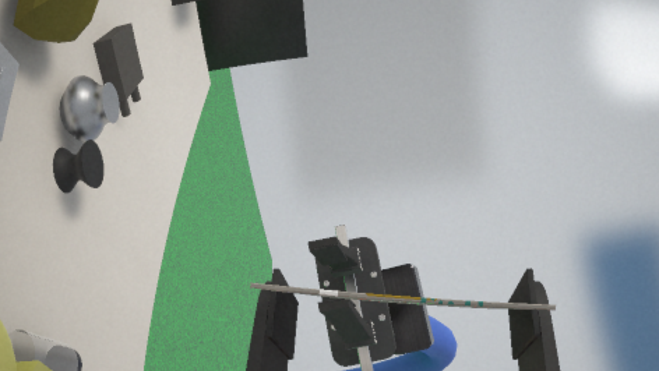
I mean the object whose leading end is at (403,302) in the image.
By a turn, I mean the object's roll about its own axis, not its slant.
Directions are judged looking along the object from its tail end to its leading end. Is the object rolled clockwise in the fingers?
yes
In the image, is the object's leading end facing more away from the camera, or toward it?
away
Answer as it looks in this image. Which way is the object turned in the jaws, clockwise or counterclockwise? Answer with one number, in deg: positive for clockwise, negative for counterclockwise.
4
